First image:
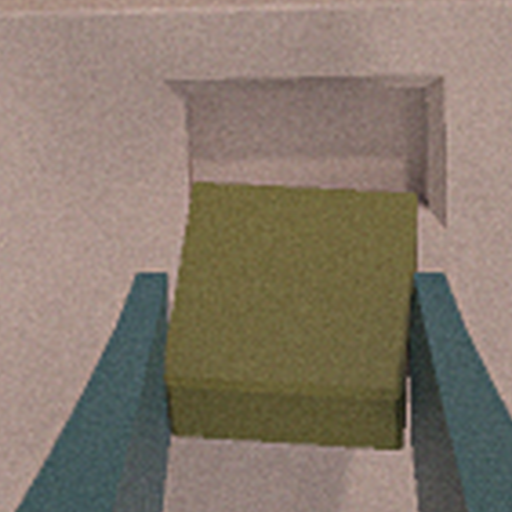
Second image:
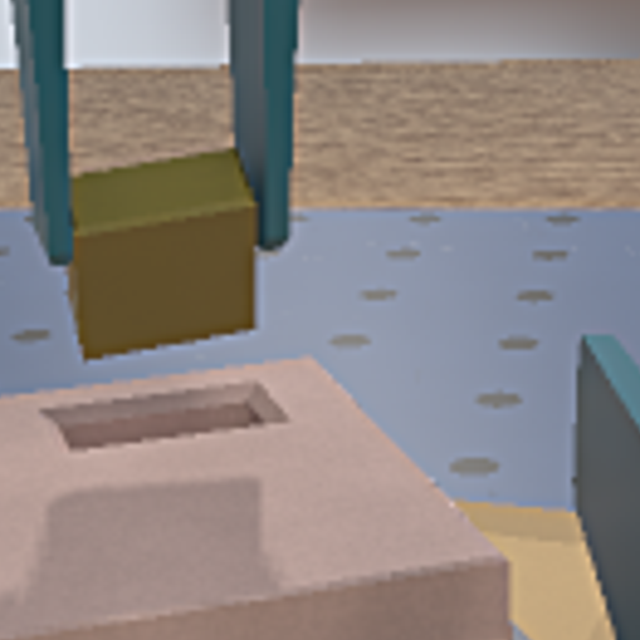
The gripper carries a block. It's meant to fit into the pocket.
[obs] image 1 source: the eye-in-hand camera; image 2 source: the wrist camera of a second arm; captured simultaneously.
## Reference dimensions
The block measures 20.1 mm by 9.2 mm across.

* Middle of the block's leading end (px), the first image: [307, 213]
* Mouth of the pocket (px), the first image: [306, 156]
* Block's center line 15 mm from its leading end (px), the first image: [291, 352]
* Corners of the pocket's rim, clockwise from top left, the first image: [182, 98], [426, 92], [428, 214], [188, 219]
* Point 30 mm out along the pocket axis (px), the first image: [296, 270]
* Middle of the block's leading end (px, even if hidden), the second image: [162, 319]
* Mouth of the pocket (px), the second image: [163, 415]
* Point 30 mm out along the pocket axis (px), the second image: [146, 163]
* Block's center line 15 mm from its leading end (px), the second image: [158, 229]
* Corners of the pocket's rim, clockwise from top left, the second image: [56, 412], [246, 387], [272, 418], [73, 445]
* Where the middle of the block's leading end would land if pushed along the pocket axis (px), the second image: [169, 419]
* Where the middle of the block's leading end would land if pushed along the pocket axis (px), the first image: [310, 171]

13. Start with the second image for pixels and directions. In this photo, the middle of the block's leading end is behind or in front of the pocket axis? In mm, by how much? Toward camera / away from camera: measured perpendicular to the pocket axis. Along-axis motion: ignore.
In front, 1.5 mm

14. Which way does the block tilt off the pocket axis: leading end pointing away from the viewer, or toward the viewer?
Away

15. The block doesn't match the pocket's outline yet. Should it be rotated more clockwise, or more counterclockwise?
It should be rotated more counterclockwise.

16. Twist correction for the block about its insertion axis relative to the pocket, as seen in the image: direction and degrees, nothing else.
counterclockwise 2°

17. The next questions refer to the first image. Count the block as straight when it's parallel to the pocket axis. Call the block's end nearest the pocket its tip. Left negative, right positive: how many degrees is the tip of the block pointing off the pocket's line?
2°
